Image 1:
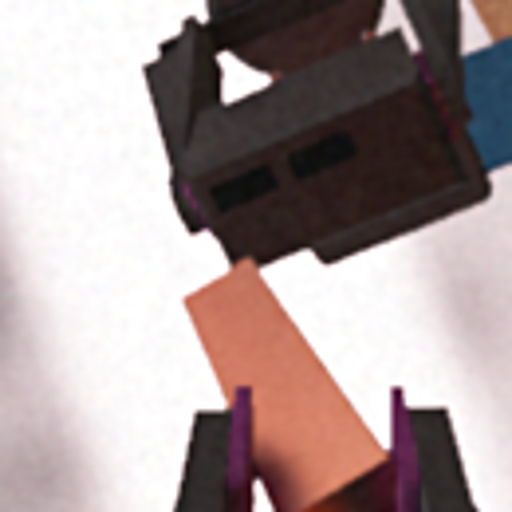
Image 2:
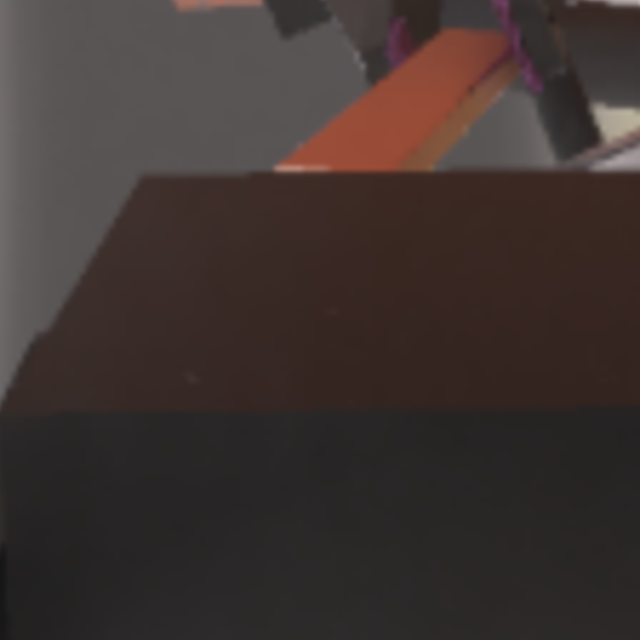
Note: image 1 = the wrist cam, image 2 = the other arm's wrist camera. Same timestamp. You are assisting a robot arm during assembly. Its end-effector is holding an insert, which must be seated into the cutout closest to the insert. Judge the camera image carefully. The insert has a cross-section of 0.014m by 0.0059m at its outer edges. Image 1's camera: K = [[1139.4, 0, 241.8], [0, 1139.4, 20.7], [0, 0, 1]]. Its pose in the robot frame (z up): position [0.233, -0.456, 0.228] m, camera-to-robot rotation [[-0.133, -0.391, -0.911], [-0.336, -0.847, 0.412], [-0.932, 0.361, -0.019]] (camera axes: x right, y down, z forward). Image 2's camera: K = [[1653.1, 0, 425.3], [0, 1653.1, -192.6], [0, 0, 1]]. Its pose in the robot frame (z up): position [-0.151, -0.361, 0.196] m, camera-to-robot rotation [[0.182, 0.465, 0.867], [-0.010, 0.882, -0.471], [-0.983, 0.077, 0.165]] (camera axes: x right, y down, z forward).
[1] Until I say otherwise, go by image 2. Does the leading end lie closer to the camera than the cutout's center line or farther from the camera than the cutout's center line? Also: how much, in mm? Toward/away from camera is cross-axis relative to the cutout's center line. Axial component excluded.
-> farther, 2 mm
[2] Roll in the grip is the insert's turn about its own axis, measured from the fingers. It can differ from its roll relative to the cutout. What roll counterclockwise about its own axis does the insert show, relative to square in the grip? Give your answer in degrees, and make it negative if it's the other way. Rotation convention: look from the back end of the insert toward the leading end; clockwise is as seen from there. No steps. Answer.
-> 25.2
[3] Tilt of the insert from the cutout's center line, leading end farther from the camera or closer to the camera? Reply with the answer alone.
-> farther
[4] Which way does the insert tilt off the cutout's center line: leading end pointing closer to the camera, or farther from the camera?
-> farther
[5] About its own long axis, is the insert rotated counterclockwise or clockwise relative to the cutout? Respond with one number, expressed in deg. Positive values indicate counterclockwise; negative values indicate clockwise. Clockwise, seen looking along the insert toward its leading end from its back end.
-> 2.1
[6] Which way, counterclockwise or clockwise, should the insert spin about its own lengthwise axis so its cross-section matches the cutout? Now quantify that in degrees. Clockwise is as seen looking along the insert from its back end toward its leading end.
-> clockwise, 2.1 degrees
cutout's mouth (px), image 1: (244, 188)
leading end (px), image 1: (222, 291)
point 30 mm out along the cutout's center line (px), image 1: (236, 242)
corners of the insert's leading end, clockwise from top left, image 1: (177, 297), (251, 255), (267, 285), (194, 327)
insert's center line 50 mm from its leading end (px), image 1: (293, 417)
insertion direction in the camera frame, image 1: [0.05, -0.20, 0.98]
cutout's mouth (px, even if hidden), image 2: (284, 380)
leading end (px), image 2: (329, 194)
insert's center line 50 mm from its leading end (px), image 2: (443, 86)
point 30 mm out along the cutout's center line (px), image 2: (314, 255)
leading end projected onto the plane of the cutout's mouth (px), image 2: (280, 397)
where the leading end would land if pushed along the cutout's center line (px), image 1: (239, 182)
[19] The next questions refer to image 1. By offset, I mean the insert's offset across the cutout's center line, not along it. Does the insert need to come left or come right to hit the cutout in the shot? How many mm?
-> Right, 1 mm
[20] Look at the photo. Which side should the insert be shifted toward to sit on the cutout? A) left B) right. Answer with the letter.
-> B
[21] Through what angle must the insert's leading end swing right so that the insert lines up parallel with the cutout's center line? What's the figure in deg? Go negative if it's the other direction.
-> 12.9
